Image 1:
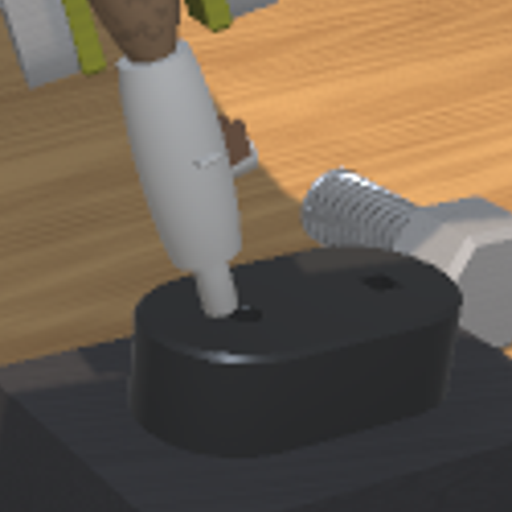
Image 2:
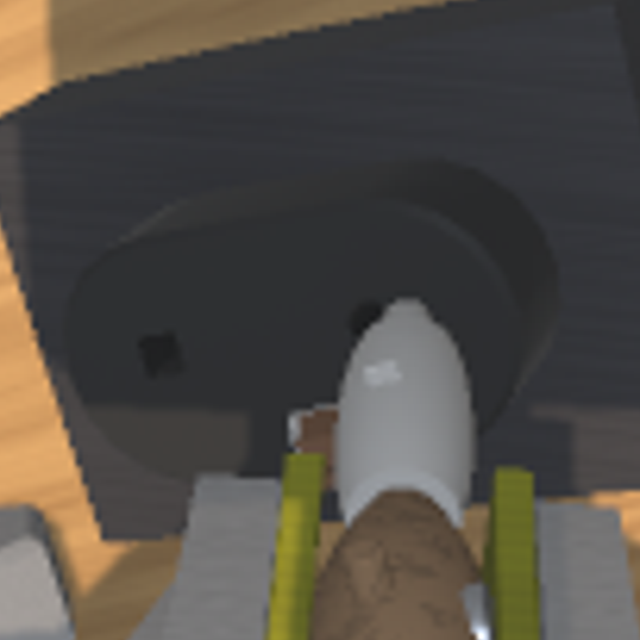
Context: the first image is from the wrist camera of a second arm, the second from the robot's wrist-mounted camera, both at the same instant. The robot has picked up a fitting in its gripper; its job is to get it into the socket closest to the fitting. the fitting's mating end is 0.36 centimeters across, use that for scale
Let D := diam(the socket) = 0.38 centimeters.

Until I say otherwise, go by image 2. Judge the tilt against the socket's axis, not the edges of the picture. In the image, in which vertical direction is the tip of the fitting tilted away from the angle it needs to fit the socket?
Up
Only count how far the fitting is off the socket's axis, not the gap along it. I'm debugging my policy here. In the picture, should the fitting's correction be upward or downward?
Downward
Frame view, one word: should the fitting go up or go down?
down
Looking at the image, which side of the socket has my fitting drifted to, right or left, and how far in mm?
Right, 3.2 mm
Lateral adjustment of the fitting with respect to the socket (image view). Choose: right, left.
Left
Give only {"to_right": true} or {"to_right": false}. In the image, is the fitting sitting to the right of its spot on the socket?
{"to_right": true}
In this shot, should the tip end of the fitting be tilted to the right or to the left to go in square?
It should be tilted to the right.
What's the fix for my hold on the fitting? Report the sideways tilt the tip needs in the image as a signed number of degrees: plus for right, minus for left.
17.7°
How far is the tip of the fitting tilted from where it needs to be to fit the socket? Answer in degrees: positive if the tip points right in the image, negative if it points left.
-17.7°
